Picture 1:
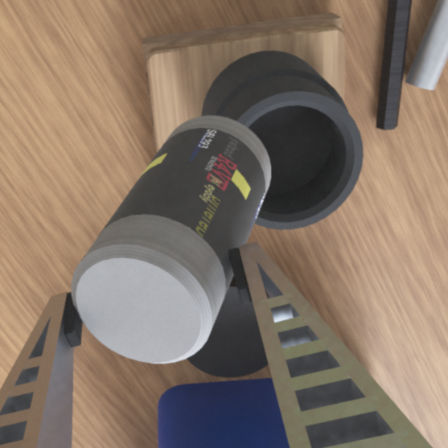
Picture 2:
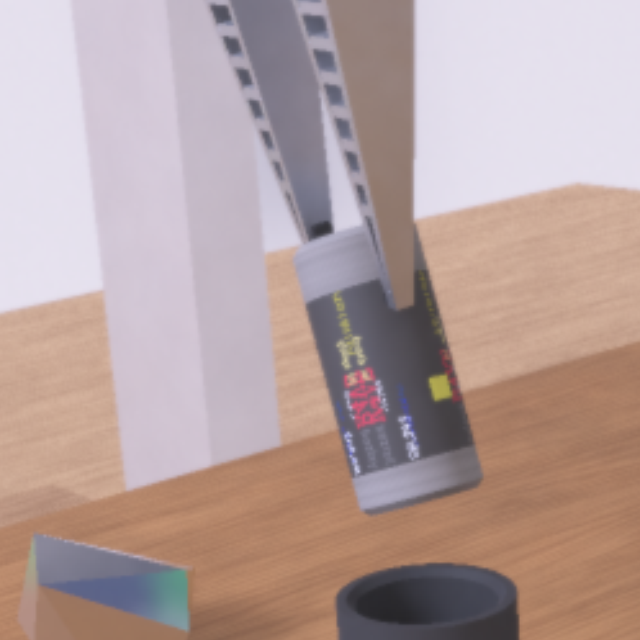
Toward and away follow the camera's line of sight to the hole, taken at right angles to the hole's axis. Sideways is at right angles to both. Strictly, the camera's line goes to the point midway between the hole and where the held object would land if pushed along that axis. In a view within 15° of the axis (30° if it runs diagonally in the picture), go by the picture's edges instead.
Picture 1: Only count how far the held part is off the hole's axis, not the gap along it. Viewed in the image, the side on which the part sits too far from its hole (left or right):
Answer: Left
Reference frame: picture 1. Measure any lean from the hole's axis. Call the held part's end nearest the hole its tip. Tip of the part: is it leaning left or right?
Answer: Right.
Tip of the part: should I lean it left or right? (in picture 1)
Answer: Left.
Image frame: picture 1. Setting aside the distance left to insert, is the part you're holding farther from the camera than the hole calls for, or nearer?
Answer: Nearer
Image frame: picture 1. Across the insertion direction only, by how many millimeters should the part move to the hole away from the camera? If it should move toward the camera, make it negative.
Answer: +14.4 mm
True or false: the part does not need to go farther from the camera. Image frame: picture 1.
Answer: False
